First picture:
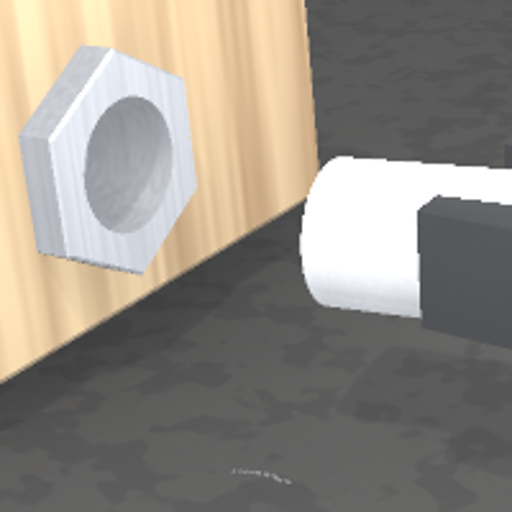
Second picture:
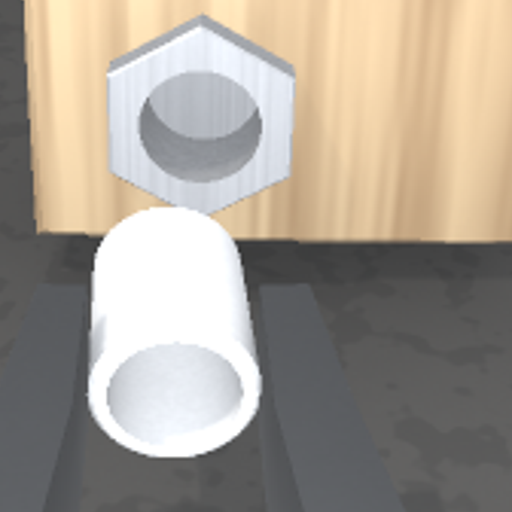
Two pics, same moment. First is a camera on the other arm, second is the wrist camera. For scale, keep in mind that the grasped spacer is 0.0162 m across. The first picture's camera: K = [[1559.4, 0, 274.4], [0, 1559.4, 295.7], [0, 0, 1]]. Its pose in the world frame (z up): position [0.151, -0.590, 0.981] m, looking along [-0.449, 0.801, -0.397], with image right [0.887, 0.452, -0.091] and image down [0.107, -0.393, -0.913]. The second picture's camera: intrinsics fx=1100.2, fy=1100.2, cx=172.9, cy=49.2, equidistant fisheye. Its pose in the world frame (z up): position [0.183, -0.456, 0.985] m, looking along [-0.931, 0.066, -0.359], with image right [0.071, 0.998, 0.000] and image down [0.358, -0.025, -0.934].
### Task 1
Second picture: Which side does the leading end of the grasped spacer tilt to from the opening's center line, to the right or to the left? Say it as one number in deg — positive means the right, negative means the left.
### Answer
-5

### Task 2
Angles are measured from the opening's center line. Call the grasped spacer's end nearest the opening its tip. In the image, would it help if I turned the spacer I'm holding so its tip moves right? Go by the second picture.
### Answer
Yes

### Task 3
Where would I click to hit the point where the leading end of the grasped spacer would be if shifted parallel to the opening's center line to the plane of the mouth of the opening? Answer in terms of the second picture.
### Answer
[182, 149]

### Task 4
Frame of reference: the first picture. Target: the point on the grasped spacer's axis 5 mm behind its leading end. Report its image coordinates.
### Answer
[378, 236]

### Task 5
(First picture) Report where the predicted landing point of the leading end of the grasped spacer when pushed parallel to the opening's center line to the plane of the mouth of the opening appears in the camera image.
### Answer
[120, 197]

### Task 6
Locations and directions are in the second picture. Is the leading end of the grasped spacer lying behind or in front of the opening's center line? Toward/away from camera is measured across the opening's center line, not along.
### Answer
Behind

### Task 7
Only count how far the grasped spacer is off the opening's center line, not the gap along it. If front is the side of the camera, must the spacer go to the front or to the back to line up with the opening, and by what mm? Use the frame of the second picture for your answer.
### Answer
To the front, 3.4 mm.

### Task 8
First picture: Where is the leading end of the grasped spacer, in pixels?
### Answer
[336, 232]

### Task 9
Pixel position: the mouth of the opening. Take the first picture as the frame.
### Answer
[129, 165]

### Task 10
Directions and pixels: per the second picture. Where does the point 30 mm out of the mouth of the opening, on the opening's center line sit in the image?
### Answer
[189, 244]

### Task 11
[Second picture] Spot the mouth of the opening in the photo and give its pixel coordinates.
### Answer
[200, 128]

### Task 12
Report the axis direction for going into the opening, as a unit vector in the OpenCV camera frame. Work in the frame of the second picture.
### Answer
[0.06, -0.36, 0.93]

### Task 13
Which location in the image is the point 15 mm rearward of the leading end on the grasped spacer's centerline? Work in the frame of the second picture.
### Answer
[172, 351]

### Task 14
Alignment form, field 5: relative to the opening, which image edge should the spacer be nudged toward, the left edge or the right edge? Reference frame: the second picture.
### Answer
Right edge

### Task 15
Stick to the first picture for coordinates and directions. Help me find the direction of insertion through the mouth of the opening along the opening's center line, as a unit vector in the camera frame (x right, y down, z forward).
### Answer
[-0.82, -0.16, 0.55]

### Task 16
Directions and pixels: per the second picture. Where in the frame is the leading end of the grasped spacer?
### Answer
[167, 271]
